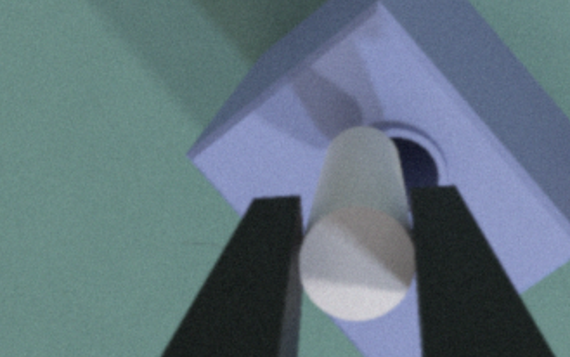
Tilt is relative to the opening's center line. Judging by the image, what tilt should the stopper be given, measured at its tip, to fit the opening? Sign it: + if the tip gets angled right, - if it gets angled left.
6°

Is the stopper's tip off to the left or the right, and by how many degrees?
The left, 6°

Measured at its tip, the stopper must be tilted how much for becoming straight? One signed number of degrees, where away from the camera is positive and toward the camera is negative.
-10°

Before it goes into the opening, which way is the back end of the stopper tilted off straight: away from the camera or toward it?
The back end is tilted 10° toward the camera.

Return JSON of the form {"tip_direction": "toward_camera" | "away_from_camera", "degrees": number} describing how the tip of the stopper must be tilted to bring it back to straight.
{"tip_direction": "toward_camera", "degrees": 10}

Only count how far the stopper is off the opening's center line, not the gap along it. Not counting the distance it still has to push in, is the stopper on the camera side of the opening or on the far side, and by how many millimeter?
On the camera side, 4.4 mm.

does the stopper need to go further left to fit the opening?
no
